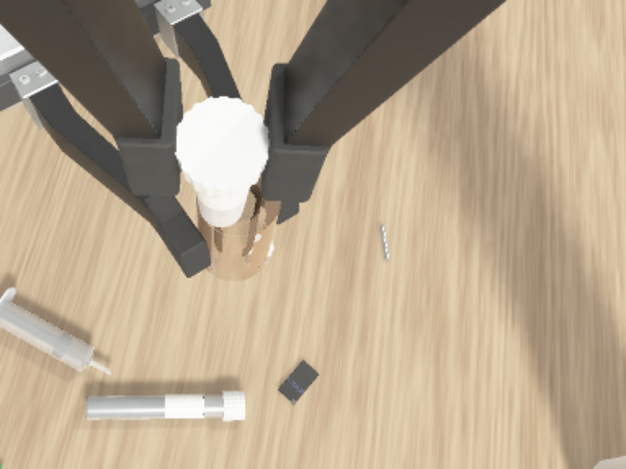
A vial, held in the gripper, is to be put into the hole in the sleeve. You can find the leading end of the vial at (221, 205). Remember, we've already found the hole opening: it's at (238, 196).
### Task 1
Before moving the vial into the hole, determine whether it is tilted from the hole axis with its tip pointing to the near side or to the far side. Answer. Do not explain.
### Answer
Far side

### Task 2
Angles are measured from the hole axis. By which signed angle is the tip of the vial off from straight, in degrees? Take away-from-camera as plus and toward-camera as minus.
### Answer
+14°

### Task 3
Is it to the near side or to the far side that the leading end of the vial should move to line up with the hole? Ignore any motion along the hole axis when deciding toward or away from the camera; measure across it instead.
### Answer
Far side

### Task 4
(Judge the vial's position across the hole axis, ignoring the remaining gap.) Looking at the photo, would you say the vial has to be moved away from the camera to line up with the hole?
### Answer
Yes

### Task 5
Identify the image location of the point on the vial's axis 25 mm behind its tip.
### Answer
(221, 195)

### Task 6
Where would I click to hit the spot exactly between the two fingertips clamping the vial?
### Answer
(221, 159)

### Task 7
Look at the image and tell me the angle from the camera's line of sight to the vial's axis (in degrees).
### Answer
7

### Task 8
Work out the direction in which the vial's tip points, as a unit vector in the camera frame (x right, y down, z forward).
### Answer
[0.00, 0.20, 0.98]

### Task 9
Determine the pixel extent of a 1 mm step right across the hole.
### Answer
2.9

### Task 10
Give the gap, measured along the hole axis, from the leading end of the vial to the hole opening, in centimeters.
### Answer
0.8

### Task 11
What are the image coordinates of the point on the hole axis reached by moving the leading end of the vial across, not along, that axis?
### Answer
(239, 187)

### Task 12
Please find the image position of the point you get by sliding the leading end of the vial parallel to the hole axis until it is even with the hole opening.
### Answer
(220, 213)

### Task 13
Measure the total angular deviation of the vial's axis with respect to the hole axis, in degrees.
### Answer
14
